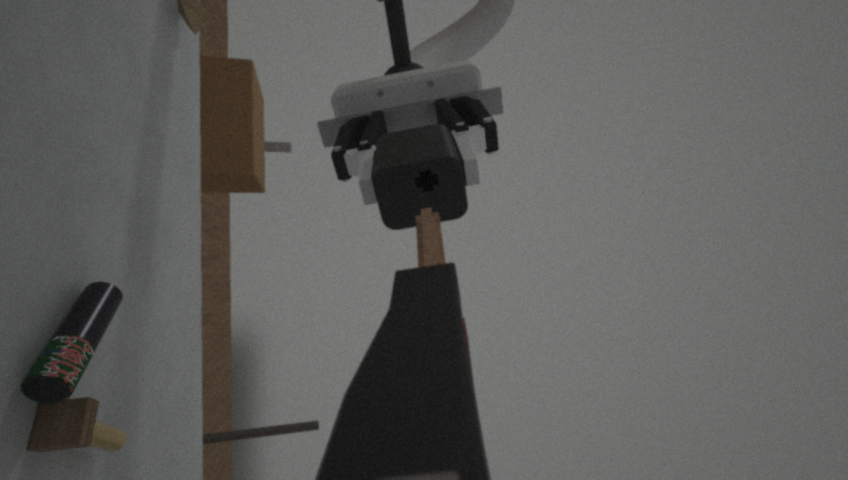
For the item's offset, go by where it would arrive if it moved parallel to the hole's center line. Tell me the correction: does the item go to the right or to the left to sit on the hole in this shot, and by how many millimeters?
To the right, 1.9 millimeters
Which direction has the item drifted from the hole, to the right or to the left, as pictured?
It has drifted to the left.
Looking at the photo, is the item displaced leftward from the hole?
Yes
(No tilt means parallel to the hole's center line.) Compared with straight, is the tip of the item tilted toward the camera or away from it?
The tip is tilted 4° toward the camera.
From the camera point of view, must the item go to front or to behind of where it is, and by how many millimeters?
To front, 4.1 mm
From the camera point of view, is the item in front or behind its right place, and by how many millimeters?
Behind, 4.1 mm
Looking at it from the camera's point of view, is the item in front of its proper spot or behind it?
behind
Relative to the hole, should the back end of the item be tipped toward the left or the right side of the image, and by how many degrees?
Toward the right side, 2 degrees
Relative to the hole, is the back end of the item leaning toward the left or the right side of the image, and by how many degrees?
Toward the left side, 2 degrees
